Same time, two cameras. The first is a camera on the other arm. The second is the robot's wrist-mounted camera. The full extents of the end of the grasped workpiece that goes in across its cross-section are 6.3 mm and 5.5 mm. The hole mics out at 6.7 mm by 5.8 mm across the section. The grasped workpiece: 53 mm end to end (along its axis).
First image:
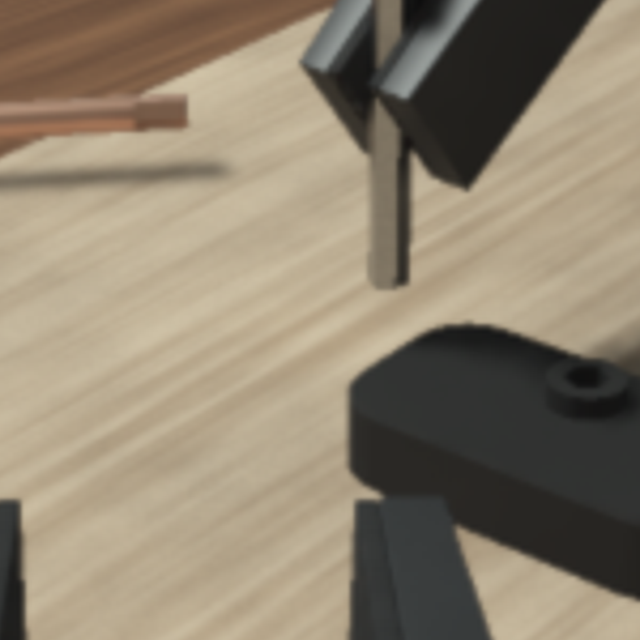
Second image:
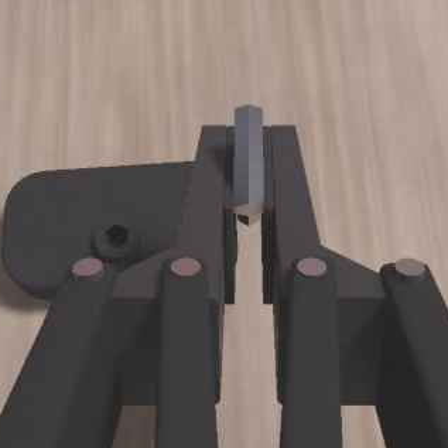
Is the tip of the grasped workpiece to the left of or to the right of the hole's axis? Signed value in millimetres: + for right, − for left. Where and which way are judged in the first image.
-29

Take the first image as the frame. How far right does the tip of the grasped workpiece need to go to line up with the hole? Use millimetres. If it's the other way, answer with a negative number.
29

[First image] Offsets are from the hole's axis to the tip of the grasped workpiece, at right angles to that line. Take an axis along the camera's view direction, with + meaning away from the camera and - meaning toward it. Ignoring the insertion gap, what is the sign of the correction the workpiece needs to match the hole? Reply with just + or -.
-

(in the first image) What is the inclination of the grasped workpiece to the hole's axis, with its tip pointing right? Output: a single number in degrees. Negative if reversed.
0

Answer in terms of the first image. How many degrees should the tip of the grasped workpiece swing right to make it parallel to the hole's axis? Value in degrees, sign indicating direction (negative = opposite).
0

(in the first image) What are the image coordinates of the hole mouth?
[586, 377]

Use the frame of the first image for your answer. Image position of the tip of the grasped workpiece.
[388, 282]

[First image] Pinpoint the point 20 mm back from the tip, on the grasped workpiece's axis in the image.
[390, 156]

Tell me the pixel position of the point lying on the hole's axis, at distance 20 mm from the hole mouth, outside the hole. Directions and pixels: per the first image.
[597, 248]

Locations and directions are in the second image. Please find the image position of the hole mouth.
[116, 236]

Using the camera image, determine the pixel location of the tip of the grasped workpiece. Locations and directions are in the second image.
[248, 215]

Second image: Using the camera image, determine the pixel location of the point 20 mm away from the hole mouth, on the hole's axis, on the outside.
[103, 208]

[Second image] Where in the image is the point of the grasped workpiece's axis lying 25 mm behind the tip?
[248, 176]

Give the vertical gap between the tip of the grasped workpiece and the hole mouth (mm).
5

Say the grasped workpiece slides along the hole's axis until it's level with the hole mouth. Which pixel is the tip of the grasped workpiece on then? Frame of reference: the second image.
[248, 221]

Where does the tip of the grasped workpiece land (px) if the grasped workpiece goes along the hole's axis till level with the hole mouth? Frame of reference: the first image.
[388, 311]
